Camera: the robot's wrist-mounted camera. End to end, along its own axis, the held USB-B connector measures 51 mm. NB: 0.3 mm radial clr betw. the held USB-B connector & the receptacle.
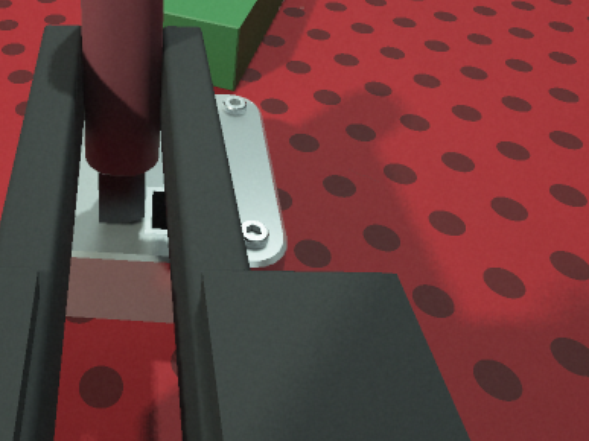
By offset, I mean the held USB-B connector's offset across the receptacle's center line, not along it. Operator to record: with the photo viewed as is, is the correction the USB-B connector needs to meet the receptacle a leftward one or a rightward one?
Rightward
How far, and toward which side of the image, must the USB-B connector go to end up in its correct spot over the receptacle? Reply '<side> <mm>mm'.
right 8.9mm
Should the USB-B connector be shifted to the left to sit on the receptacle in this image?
No
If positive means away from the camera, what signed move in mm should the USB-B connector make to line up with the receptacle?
+0.6 mm
